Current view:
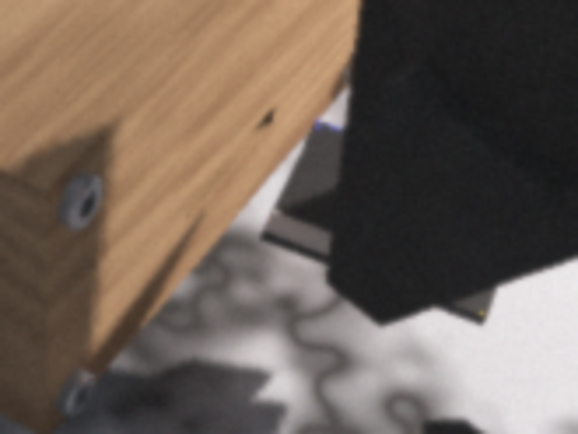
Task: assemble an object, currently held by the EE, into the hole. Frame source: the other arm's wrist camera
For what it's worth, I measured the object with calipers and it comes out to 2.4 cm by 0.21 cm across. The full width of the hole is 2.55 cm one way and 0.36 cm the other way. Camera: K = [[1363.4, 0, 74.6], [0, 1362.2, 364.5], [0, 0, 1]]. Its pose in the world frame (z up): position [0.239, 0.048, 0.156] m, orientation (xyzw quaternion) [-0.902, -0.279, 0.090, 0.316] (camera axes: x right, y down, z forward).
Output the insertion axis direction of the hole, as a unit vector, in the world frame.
[-1.00, 0.00, 0.00]
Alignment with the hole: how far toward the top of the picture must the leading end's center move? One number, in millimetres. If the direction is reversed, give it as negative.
-1.3
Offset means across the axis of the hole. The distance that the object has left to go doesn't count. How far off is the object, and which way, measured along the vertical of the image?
1.3 mm toward the top
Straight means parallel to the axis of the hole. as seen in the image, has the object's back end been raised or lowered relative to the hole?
it's been raised.
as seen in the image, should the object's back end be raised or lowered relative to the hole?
it should be lowered.
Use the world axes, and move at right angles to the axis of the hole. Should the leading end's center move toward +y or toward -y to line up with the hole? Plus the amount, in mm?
+y, 1.8 mm
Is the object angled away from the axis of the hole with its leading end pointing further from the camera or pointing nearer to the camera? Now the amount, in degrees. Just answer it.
Nearer, 11°
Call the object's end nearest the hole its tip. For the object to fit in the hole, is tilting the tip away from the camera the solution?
Yes
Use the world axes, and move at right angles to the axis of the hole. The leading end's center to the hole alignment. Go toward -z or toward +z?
-z
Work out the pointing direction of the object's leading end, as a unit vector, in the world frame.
[-0.98, -0.18, 0.09]
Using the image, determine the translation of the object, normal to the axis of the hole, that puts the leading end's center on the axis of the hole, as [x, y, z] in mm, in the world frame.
[0.0, 1.8, -3.6]
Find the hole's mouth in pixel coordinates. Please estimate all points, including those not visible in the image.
[231, 161]
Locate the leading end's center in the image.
[288, 177]
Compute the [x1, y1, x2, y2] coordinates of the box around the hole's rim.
[185, 104, 275, 221]
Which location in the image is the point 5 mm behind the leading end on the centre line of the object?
[321, 190]
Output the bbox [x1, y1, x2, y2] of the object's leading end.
[258, 118, 316, 239]
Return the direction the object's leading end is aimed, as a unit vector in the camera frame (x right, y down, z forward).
[-0.91, -0.38, 0.17]
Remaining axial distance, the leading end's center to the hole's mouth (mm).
9.8 mm
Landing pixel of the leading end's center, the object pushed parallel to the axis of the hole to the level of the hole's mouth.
[228, 149]
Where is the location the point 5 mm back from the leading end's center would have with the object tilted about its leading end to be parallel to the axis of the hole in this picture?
[319, 191]
